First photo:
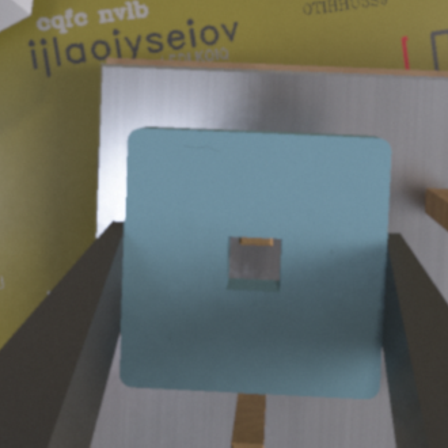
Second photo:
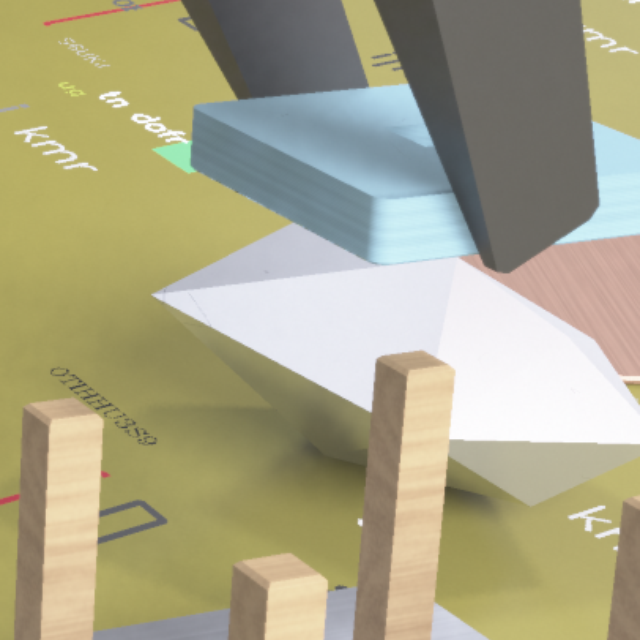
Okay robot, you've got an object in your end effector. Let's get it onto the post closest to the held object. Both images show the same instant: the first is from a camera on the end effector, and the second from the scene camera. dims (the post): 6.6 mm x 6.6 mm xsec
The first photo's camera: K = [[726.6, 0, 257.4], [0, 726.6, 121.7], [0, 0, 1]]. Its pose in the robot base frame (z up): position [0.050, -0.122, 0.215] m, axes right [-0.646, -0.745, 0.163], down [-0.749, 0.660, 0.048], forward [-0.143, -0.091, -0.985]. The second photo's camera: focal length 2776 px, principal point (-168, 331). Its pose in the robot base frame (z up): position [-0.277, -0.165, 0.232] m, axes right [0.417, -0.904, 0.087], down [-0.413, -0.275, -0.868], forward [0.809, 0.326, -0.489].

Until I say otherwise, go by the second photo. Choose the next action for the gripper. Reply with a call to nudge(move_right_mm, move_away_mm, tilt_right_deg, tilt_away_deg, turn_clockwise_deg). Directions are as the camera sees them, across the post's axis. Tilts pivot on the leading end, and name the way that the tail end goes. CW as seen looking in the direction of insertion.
nudge(0.0, 0.6, 0, 0, 0)

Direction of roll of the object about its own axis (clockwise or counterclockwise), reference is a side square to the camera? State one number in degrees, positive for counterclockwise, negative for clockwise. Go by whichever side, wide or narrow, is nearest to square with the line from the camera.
35
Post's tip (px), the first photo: (256, 229)
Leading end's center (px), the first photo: (255, 253)
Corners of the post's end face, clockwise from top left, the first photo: (242, 214), (270, 215), (269, 243), (241, 242)
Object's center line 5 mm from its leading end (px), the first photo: (254, 260)
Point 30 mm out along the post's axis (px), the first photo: (249, 265)
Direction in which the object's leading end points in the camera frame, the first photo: [0.02, -0.04, 1.00]
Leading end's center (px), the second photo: (430, 196)
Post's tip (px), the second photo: (415, 360)
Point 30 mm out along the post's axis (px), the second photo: (437, 111)
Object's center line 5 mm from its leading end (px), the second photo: (434, 154)
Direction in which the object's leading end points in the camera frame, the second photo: [-0.02, 0.94, 0.33]
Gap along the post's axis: 20.2 mm
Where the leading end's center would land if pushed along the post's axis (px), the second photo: (415, 361)
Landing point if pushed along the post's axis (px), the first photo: (258, 231)

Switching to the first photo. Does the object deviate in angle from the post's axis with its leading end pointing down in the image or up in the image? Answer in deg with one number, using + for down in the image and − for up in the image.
0
